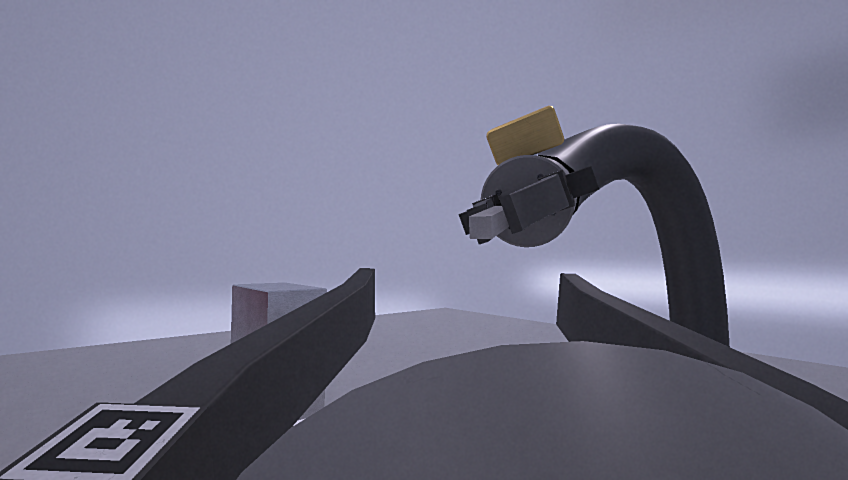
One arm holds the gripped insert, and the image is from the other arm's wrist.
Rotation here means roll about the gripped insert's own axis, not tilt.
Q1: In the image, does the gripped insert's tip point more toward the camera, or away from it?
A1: toward
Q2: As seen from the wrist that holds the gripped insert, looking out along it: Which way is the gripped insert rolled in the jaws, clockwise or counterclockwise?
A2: counterclockwise
